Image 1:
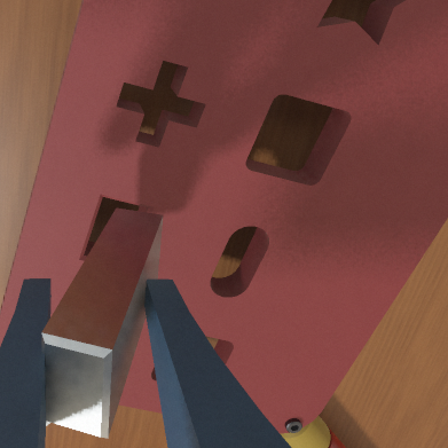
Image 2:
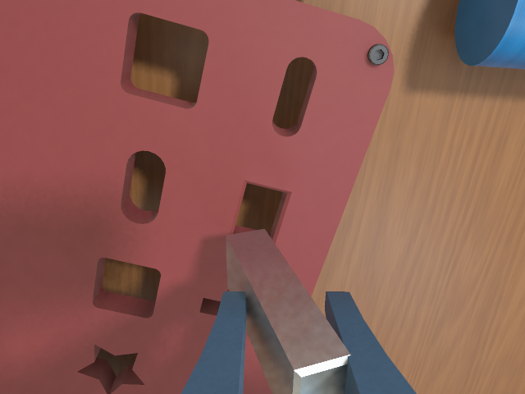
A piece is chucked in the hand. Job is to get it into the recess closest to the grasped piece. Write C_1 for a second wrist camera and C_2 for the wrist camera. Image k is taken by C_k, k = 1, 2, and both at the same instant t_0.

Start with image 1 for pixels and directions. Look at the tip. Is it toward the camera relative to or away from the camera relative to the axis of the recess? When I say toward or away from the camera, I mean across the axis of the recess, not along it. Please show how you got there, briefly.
Image 1: tip at x=138, y=242, recess at x=115, y=234
Image 2: tip at x=244, y=256, recess at x=259, y=216
Let g be the gap along the axis, d the offset away from image 1's camera, and s the offset to the right in image 1
s ≈ 4.3 mm
In image 1 it looks 2.3 mm out along the axis: 0.52 g + 0.85 d - 0.03 s = 2.3
In image 2 it looks 9.3 mm out along the axis: 0.44 g - 0.87 d + 0.21 s = 9.3
Solving: g = 11.2 mm, d = -4.0 mm
Final answer: toward
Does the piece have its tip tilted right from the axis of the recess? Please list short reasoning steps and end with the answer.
Tip at x=138, y=242
30 mm back along its center line: x=96, y=338
If it were straight, that would be at x=164, y=355
The difference has a component of 64.4 px left
At about 6.99 px/mm, that's 64.4 / 6.99 = 9.2 mm
Its tail end leans asin(9.2 / 30) = 18° that way, so its tip points right
Final answer: yes
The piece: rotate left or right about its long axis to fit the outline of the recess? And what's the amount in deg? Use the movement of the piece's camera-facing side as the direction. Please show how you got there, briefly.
Across its tip, its midline runs from x=119, y=239 to x=156, y=245
Matched to the recess, that would run from x=120, y=234 to x=155, y=249
So it's rolled about 15° left
Final answer: 15° right
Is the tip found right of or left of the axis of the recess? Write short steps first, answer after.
Tip at x=138, y=242, recess at x=115, y=234
Gap along the axis ≈ 11.2 mm
Pushed straight in, it lands at x=131, y=214
Its miss has a component of 19.3 px right
Scale that way ≈ 4.54 px/mm
Offset = 19.3 / 4.54 = 4.3 mm
Final answer: right
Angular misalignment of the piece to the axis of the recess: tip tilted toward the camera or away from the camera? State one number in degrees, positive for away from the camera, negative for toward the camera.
7
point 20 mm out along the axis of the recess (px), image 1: x=124, y=290
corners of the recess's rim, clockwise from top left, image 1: x=103, y=198, x=148, y=209, x=127, y=267, x=83, y=257
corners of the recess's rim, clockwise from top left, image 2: x=246, y=184, x=287, y=194, x=270, y=247, x=232, y=238
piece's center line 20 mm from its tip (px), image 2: x=274, y=312
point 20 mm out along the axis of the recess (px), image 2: x=258, y=258
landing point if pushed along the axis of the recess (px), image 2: x=246, y=233
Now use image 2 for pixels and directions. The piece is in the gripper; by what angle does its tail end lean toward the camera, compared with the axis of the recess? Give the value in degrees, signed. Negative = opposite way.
-2
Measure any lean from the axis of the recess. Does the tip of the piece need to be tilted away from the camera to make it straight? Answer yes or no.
yes
